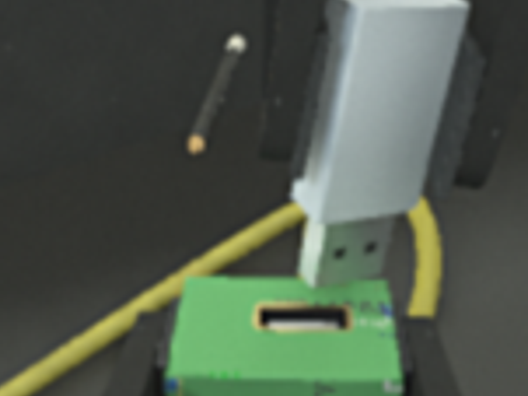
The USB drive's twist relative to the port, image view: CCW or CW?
CCW
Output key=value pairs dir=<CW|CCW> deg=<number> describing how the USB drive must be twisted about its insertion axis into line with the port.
dir=CW deg=29
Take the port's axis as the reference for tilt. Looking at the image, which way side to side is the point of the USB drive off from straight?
Left
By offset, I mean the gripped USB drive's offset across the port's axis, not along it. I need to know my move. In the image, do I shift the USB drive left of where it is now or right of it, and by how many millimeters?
Left of it, 5.0 mm
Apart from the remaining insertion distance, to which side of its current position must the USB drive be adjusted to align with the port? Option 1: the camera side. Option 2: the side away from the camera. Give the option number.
1
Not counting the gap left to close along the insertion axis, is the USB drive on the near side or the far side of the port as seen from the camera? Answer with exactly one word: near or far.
far
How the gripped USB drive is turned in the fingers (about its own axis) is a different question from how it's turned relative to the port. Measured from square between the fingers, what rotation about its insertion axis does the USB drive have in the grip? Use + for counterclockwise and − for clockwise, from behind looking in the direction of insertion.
29°
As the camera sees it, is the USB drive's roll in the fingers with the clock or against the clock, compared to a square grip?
against the clock
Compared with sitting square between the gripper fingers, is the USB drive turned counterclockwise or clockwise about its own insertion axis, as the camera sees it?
Counterclockwise
